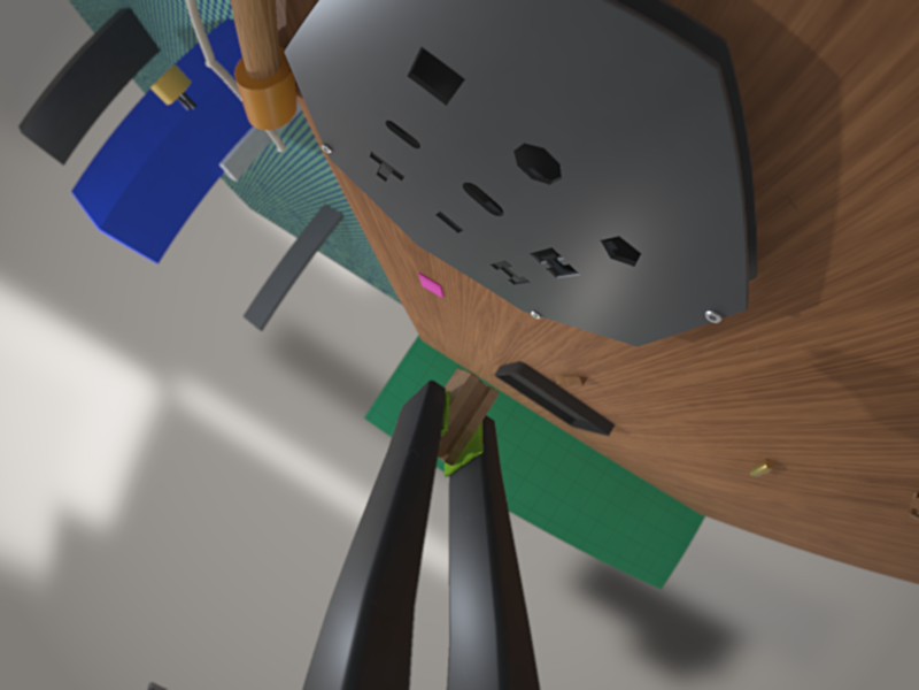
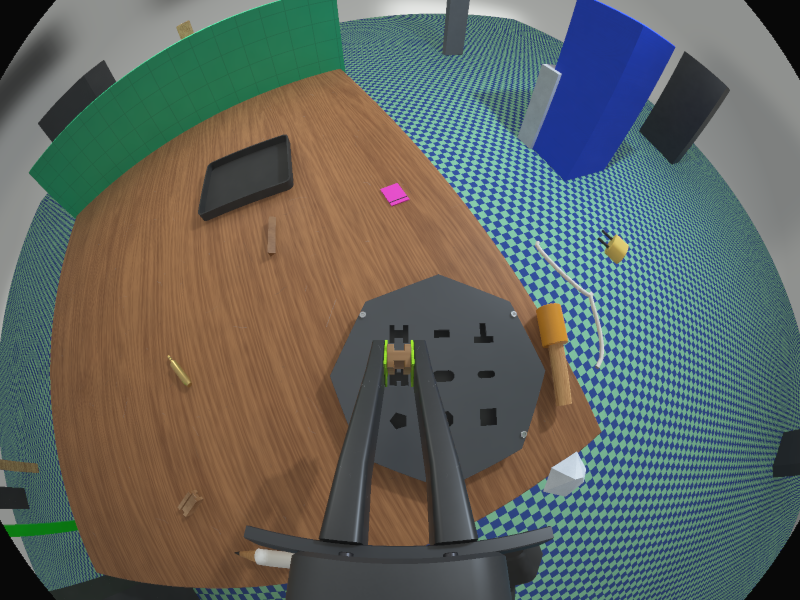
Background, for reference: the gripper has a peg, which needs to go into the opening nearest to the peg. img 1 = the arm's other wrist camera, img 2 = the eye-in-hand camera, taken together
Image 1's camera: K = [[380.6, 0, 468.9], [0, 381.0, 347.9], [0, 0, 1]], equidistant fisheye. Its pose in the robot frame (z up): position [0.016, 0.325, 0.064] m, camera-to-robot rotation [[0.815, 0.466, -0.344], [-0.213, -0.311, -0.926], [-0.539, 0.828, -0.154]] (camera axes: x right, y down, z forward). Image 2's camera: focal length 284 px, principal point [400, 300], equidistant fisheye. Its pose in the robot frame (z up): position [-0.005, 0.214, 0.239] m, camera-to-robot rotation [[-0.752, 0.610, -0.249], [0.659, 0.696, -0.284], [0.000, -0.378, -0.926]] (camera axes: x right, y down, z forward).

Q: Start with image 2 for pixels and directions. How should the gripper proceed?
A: Move the peg 1.6 mm down in the image. Then guide it straight in.
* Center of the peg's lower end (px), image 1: [478, 379]
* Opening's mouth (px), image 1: [554, 263]
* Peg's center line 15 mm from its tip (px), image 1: [456, 413]
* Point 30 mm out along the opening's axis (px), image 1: [517, 324]
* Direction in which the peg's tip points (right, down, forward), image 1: [0.54, -0.83, 0.15]
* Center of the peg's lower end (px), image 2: [399, 364]
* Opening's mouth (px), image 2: [398, 376]
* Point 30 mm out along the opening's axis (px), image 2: [398, 372]
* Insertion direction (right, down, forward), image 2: [0.00, 0.38, 0.93]
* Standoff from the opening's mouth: 55.5 mm
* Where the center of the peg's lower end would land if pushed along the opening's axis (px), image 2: [399, 374]
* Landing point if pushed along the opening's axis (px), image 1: [551, 263]
